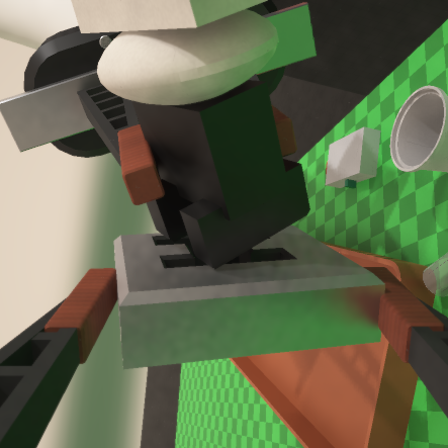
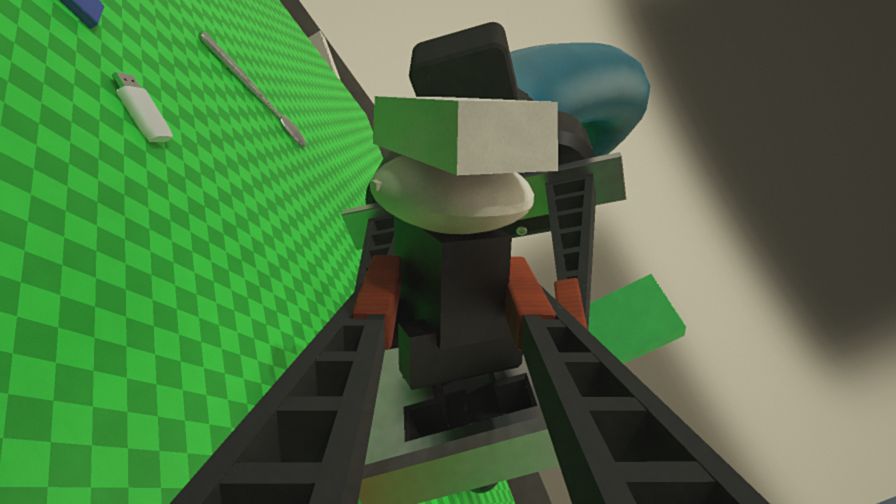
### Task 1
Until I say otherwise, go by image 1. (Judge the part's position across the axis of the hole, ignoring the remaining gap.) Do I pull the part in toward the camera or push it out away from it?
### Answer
Push it out away from the camera, 3 mm.

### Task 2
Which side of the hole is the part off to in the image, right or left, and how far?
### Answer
Right, 3 mm

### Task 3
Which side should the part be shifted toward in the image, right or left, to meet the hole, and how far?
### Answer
Left, 3 mm

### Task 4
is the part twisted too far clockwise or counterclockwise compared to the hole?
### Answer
counterclockwise

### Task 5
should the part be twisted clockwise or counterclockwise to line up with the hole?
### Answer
clockwise

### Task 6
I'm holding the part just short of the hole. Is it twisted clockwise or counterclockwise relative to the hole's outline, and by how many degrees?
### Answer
Counterclockwise, 19 degrees.

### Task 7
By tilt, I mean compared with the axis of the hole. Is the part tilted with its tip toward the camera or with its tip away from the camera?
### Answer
It's tilted 16° with its tip away from the camera.

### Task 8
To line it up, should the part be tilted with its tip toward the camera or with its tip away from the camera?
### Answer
Tilt it 16° with its tip toward the camera.

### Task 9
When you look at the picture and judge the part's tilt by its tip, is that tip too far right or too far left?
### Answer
The tip is too far right.

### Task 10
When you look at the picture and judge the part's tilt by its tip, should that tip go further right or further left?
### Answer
The tip should go further left.

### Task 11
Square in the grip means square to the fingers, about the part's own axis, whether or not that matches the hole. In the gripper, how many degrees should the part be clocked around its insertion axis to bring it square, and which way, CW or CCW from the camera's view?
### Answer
21° CW
